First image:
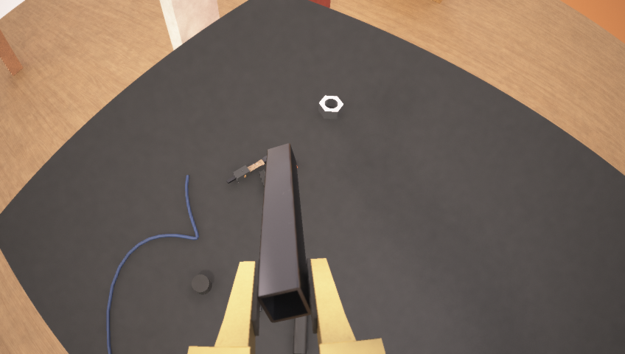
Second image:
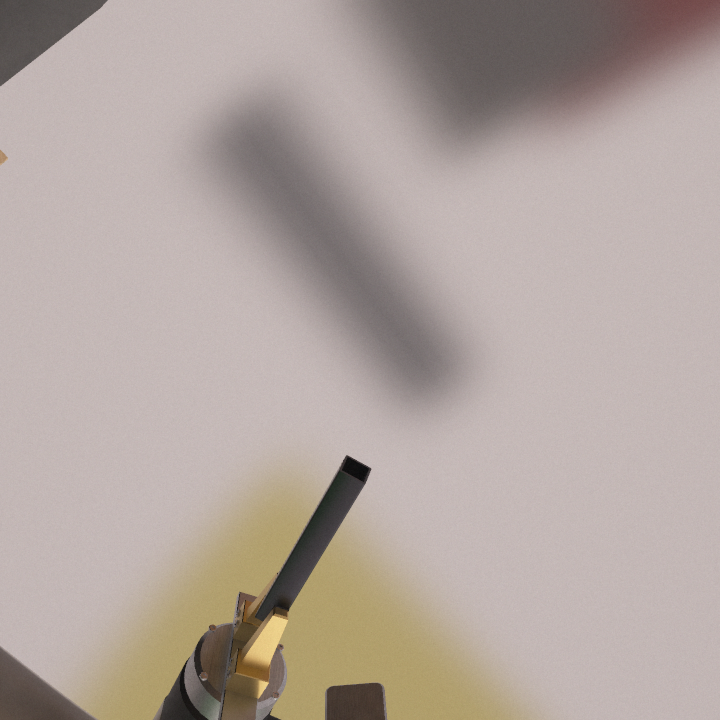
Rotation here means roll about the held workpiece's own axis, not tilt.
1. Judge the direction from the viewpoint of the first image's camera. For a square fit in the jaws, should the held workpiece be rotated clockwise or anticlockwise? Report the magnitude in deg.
Clockwise, 15.5°
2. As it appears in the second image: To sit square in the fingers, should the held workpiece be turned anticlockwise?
Yes
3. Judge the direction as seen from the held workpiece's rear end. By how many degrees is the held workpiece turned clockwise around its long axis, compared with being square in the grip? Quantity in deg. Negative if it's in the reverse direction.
-15.5
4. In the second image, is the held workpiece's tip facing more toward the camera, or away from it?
Toward
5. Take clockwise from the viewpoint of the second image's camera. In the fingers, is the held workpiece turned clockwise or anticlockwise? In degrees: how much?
Clockwise, 15.5°
